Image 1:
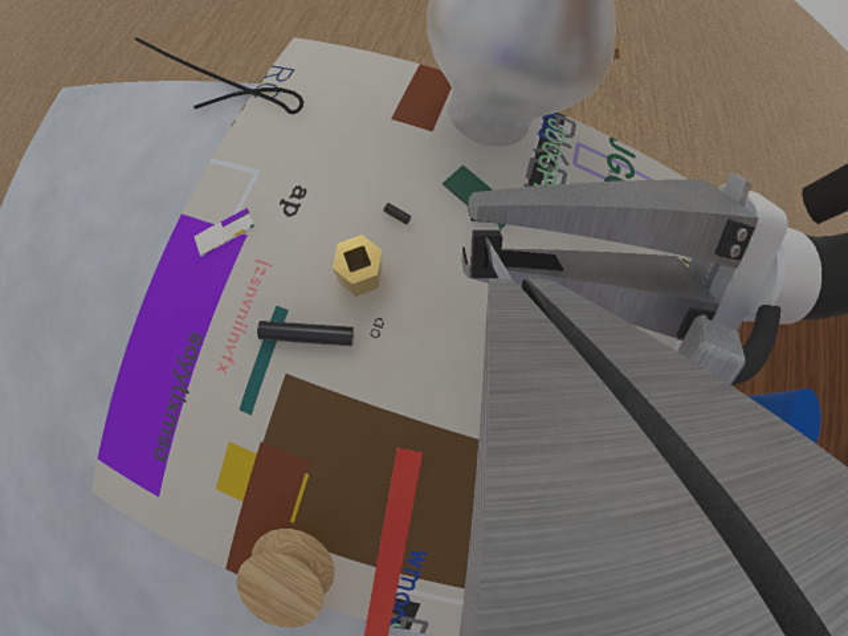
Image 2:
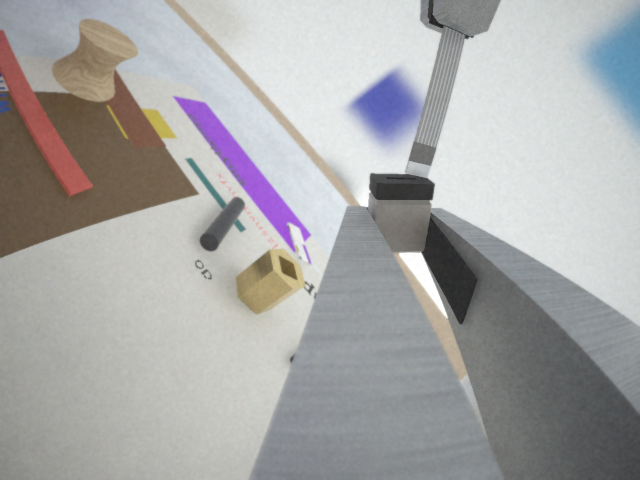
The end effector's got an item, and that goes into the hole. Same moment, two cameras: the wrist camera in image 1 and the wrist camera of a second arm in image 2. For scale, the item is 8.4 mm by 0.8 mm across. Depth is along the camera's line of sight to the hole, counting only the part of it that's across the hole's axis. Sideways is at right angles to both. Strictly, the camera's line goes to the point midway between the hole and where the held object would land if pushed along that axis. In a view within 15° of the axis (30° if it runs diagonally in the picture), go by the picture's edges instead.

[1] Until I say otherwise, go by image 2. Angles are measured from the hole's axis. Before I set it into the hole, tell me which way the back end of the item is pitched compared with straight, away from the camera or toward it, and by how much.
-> Away from the camera by 5°
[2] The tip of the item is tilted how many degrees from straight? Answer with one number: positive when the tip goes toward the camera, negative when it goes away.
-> +5°
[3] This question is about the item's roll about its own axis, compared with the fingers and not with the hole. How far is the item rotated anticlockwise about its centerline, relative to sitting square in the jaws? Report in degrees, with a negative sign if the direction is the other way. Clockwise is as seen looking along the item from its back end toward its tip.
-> 12
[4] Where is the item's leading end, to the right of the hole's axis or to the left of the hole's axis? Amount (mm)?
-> 4 mm right
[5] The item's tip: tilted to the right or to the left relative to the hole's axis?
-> left
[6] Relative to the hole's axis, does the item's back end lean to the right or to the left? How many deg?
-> 11° right
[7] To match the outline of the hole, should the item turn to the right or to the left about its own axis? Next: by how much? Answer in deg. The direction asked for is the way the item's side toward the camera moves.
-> 12° left
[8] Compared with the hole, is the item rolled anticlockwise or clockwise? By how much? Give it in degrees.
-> 12° anticlockwise
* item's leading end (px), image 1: [487, 248]
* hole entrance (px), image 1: [486, 257]
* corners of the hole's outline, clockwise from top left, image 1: [485, 247], [489, 247], [487, 268], [483, 268]
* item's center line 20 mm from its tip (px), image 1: [497, 266]
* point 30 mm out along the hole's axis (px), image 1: [501, 305]
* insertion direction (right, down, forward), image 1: [-0.02, -0.62, 0.79]
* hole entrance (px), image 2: [402, 178]
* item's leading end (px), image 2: [416, 175]
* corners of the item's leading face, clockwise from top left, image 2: [404, 172], [425, 177], [427, 178], [405, 173]
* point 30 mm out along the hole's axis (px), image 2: [409, 78]
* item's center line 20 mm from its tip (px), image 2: [434, 112]
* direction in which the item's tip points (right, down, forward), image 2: [-0.21, 0.88, 0.44]
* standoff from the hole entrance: 1 mm
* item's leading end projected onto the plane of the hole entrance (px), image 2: [415, 178]
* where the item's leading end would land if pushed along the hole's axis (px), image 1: [487, 247]
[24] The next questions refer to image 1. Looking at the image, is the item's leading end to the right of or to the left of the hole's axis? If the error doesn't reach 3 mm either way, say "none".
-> none
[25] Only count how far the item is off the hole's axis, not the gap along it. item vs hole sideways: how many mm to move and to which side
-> 1 mm, left
